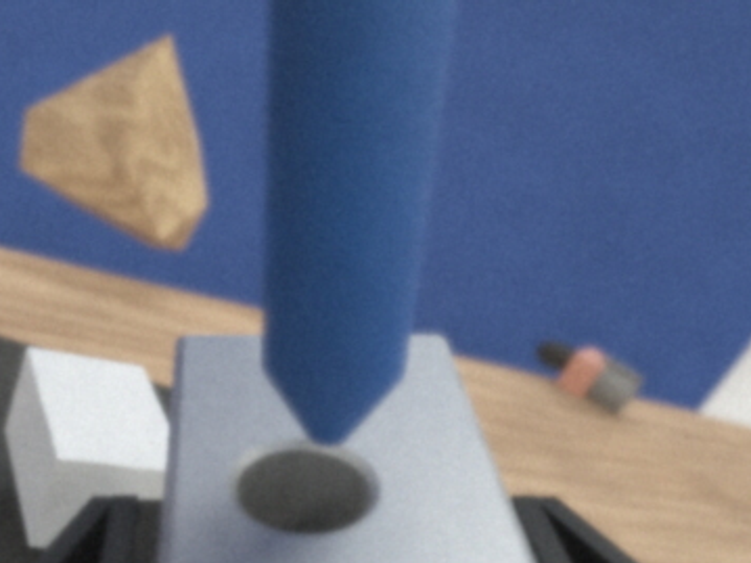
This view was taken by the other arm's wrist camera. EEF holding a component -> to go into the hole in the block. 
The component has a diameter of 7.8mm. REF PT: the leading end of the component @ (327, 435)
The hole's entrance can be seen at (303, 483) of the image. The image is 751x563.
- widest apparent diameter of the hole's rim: 136 px
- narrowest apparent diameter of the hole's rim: 85 px
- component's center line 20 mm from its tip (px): (356, 50)
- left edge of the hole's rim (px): (236, 477)
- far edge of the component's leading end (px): (328, 424)
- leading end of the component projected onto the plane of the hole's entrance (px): (323, 473)

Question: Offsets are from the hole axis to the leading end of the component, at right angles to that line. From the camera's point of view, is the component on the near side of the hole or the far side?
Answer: The far side.

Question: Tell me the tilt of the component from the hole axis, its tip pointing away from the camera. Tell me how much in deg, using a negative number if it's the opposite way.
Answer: -2

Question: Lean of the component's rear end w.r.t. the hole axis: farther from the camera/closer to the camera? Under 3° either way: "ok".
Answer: ok

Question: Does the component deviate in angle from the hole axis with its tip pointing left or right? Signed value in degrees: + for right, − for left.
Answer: 1

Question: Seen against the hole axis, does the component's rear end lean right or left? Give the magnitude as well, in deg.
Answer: left, 1°
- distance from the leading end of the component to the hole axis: 1.6 mm
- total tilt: 2°
